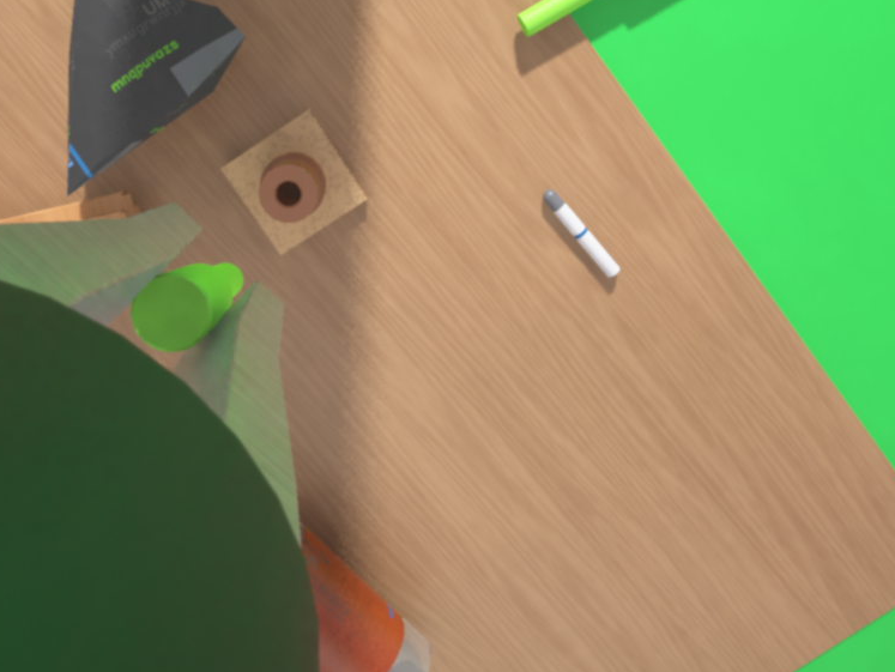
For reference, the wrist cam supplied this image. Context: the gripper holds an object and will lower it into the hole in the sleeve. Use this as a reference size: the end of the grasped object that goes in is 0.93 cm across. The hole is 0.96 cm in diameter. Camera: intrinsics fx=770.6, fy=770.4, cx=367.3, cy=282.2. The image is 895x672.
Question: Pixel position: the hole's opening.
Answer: (288,193)
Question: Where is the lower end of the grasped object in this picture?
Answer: (225,280)
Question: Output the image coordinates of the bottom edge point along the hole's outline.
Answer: (288,206)
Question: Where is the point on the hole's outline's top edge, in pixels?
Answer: (288,181)
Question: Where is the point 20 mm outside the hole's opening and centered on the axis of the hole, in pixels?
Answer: (283,201)
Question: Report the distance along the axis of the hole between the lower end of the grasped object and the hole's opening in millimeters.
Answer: Can't tell exactly from nearly end-on: roughly 66 to 97 mm. A look from the side would help.
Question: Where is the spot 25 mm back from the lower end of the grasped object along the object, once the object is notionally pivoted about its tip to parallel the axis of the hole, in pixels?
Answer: (208,306)
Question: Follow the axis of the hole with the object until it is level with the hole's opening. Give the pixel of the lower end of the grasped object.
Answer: (263,222)
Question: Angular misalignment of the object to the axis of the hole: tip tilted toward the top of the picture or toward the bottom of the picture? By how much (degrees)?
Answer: Down, 10°
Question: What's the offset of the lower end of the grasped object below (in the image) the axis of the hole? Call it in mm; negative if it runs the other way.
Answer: 10.9
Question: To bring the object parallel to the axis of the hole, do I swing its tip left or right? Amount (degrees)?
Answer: Right, 3°
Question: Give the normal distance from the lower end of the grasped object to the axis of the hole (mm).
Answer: 14.6 mm
